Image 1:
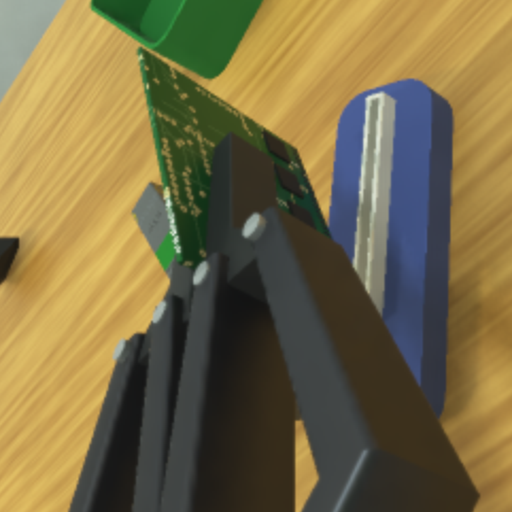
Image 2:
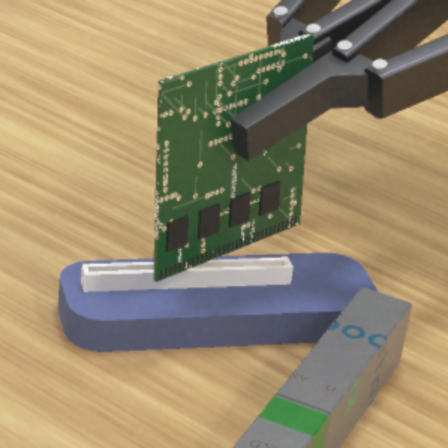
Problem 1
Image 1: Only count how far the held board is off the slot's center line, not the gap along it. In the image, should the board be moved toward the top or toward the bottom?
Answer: Top
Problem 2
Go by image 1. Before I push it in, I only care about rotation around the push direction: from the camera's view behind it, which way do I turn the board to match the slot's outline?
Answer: Clockwise
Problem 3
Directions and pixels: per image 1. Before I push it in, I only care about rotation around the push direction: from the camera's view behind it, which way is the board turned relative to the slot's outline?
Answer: Counterclockwise
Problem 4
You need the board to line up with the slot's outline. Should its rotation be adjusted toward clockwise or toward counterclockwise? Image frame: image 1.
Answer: It should be adjusted toward clockwise.
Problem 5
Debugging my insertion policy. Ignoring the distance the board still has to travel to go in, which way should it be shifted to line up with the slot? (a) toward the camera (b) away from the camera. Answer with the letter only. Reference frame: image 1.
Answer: a
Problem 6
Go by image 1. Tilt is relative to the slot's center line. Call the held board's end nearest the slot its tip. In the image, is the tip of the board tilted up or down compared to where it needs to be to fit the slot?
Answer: down
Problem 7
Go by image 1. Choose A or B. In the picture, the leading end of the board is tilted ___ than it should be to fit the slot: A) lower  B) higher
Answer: A
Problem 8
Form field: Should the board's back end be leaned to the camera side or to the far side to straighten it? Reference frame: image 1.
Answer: The back end should be leaned 4° to the far side.
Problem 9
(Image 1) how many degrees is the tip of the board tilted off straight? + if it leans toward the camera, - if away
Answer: -4°
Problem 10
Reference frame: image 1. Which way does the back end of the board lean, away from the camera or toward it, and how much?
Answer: Toward the camera, 4 degrees.
